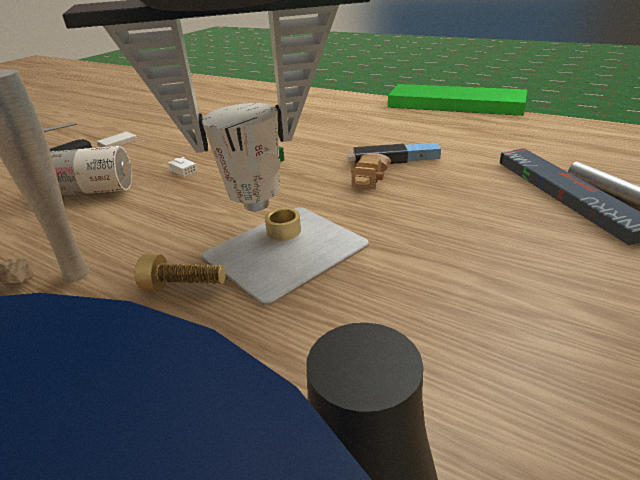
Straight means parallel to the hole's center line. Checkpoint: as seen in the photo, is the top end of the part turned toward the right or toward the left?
left
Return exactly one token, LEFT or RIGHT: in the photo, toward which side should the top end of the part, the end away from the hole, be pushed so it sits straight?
RIGHT
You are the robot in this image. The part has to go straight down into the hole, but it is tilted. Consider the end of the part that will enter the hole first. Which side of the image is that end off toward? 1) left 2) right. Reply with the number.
2
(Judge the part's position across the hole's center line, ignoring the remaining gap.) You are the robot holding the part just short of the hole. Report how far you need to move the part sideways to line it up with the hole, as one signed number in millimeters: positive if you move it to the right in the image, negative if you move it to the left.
+14.0 mm
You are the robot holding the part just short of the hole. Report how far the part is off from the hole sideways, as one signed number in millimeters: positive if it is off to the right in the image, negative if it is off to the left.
-14.0 mm
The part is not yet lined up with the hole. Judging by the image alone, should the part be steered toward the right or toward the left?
Toward the right
